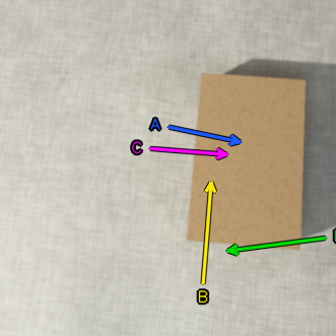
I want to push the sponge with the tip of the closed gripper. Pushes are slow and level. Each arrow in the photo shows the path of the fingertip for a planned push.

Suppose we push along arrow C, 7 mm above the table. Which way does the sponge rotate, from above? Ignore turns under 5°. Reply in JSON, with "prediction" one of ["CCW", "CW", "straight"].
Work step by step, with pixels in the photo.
The push goes from (151, 148) to (225, 154).
In the photo, it goes mostly right.
The center of mass is at (247, 158).
The push's line passes through the center of mass.
Pushing right, through the center of mass, slides it with almost no turn.
Answer: {"prediction": "straight"}
